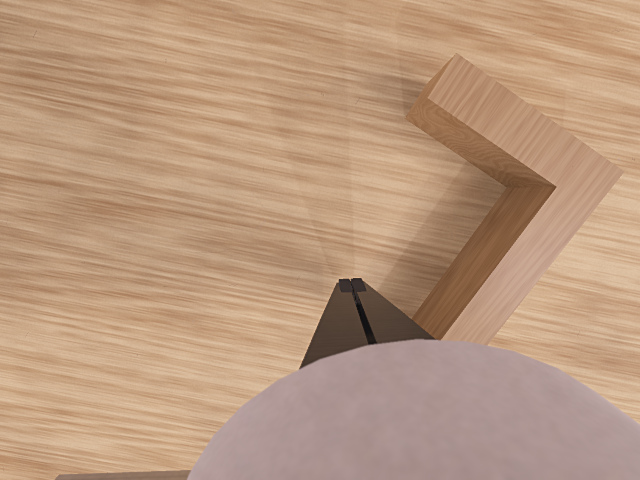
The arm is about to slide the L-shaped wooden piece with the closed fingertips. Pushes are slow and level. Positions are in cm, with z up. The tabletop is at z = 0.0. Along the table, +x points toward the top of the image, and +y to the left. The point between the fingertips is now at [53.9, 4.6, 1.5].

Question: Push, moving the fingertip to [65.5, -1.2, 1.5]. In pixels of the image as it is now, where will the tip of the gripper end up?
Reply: [497, 29]

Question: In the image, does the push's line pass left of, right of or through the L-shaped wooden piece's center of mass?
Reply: Left of it

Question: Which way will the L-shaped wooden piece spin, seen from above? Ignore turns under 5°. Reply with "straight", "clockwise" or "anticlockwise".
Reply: clockwise
